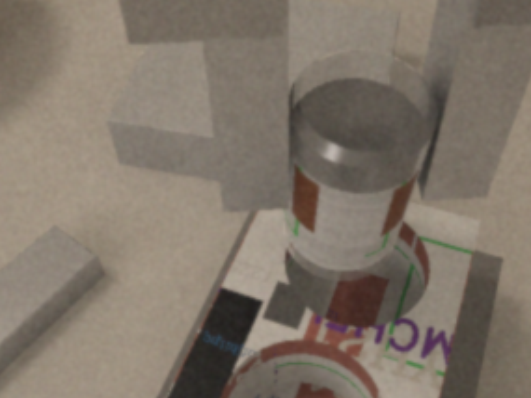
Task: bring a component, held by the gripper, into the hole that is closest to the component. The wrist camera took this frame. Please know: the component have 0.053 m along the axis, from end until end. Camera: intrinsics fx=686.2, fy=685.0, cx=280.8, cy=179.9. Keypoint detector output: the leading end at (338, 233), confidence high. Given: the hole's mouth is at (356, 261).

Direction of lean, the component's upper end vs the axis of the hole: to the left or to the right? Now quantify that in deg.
Right, 3°

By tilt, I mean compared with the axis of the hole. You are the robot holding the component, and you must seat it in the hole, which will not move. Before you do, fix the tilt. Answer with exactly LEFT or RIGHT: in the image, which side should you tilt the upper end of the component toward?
LEFT

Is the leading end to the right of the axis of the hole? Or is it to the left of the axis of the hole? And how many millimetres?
Left, 5.3 mm

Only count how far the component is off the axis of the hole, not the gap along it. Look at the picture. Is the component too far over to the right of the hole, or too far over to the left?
left

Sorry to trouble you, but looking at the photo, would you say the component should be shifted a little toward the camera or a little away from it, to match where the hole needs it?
toward

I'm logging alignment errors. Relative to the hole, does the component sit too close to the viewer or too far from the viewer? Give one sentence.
It sits too far from the viewer.

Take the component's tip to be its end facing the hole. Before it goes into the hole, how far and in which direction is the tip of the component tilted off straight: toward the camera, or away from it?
7° away from the camera

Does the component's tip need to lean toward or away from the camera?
It needs to lean toward the camera.
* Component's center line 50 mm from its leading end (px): (362, 108)
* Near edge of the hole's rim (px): (349, 326)
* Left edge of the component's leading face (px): (291, 226)
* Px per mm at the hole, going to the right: 4.1
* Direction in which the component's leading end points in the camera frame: [-0.02, 0.53, 0.85]
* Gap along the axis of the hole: 5.4 mm
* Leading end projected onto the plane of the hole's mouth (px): (337, 245)
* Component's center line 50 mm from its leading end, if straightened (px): (353, 81)
